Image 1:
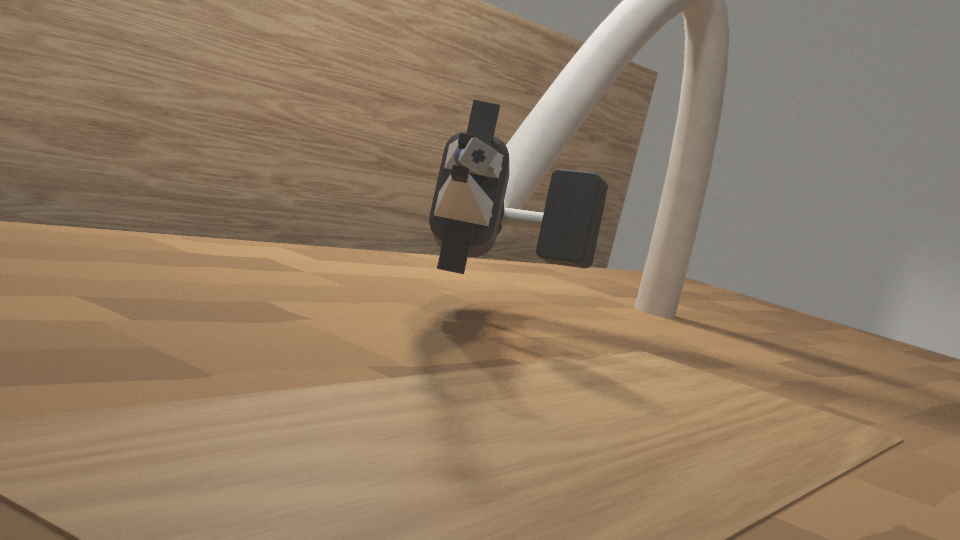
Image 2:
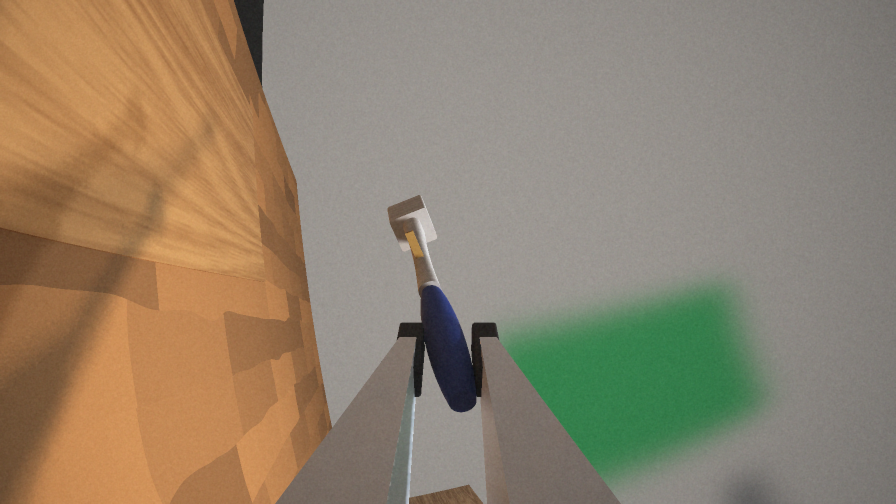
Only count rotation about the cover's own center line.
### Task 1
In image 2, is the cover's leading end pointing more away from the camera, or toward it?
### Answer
Away

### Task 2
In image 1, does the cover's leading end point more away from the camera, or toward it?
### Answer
Toward

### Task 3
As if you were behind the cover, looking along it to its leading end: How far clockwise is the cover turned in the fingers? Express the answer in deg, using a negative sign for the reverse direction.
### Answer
-18
